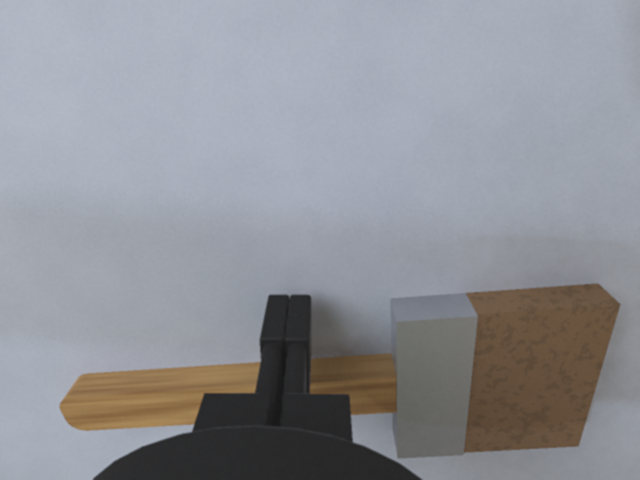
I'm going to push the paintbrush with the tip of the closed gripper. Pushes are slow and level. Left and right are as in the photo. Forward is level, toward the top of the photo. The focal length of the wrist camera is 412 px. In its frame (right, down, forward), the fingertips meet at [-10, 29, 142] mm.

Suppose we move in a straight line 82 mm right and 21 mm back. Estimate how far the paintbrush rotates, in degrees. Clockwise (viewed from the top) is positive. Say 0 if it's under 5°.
13
